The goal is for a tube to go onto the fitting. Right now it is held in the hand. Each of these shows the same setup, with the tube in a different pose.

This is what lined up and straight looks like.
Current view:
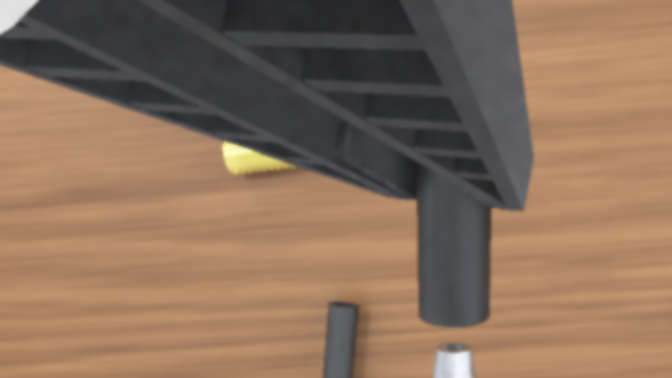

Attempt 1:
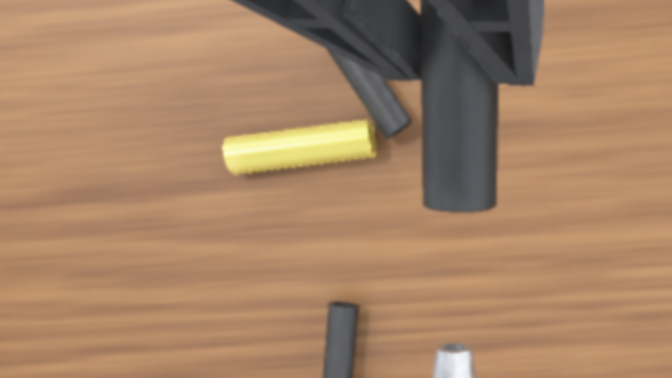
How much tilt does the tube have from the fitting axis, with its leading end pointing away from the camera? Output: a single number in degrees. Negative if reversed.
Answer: 0
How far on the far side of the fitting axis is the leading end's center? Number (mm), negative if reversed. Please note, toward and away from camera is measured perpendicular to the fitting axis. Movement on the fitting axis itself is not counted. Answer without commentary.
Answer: 2
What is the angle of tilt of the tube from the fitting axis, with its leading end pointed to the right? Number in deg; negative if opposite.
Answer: 0
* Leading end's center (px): (459, 206)
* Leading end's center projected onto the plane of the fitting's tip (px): (458, 344)

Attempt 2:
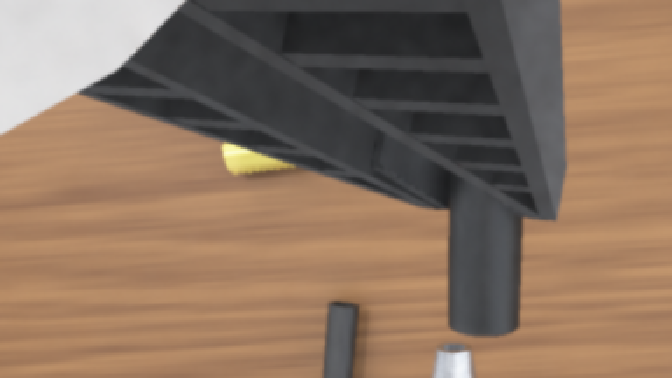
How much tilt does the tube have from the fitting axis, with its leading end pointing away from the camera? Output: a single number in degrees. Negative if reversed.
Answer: 0
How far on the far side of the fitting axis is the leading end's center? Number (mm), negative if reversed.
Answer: -1
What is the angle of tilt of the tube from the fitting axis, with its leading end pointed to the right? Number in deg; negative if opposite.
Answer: 0
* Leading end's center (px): (483, 326)
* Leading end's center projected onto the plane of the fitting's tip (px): (483, 348)

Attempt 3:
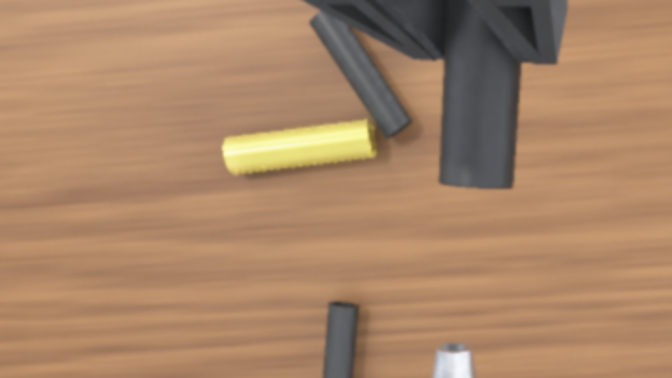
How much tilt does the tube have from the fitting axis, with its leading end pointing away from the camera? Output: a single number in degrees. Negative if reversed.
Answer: -5
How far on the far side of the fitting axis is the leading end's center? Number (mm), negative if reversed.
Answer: 1
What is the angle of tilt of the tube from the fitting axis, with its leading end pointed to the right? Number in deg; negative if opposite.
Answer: -3
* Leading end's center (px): (476, 186)
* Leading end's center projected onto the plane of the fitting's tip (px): (474, 346)
